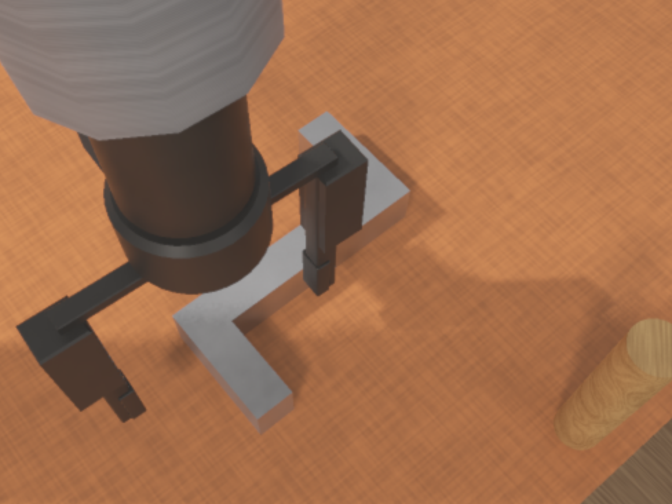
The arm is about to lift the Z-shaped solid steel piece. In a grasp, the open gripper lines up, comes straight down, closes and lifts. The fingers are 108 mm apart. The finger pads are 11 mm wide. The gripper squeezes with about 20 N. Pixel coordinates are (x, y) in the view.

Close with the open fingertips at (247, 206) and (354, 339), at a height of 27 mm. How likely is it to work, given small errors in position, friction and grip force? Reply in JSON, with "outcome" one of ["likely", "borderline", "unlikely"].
{"outcome": "borderline"}
